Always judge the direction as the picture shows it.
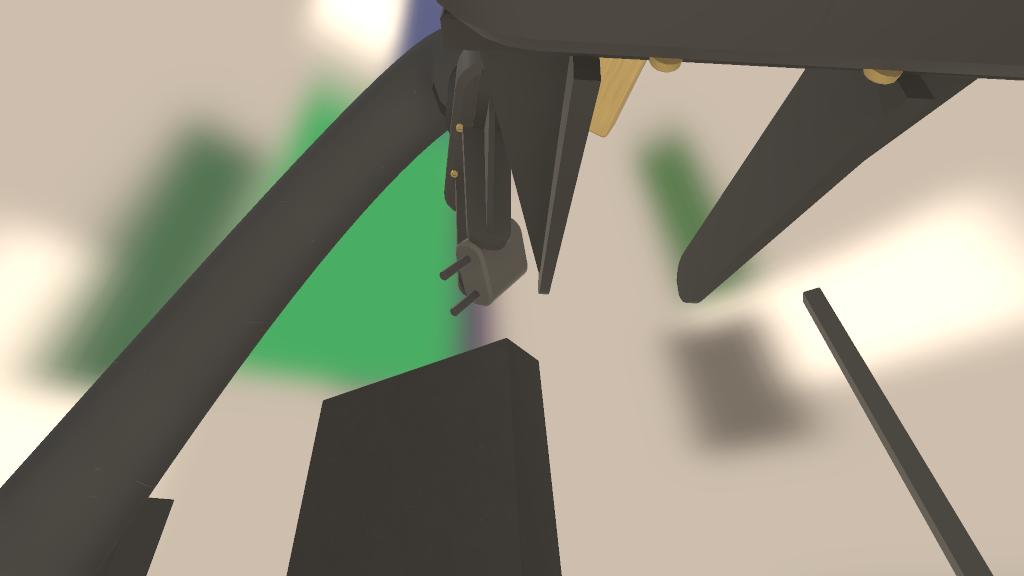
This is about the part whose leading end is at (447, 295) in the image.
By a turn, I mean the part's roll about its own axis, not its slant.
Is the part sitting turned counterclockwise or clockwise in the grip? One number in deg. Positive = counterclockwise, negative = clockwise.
31
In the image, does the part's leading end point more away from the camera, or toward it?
Toward
